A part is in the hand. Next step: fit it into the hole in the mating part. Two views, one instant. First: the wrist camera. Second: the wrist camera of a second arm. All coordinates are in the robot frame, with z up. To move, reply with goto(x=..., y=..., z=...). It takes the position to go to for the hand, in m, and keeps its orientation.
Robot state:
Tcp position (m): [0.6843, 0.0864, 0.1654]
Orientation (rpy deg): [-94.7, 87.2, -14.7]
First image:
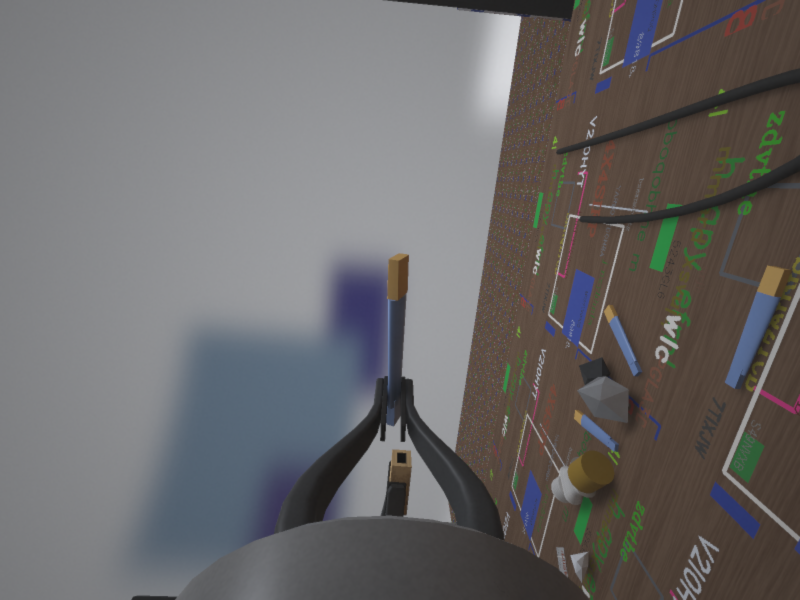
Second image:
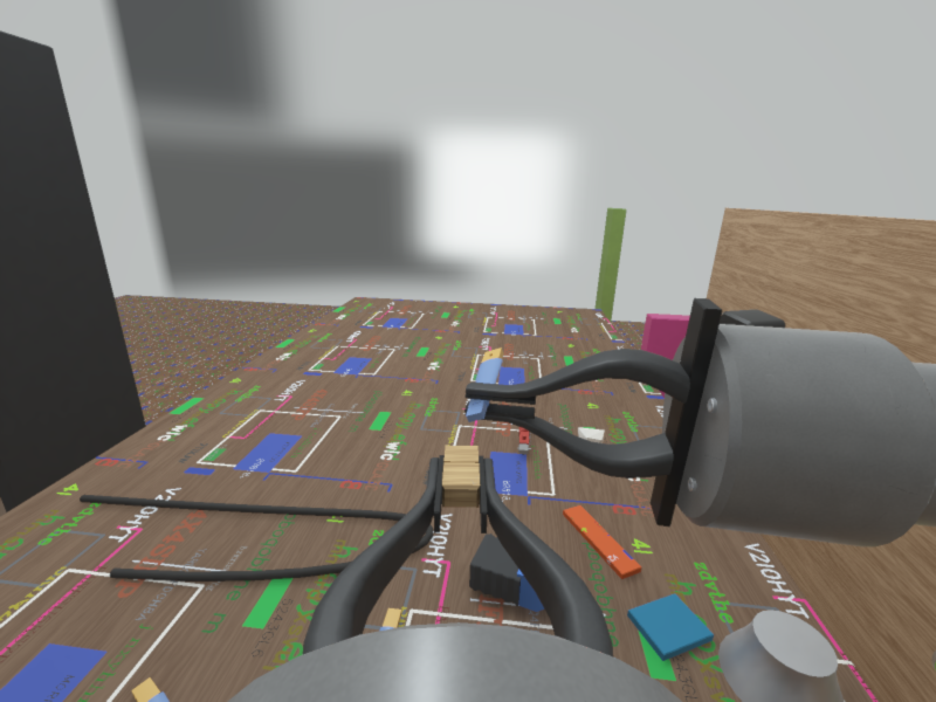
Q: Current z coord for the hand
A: 0.1654 m

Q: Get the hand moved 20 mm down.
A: goto(x=0.6843, y=0.0864, z=0.1454)
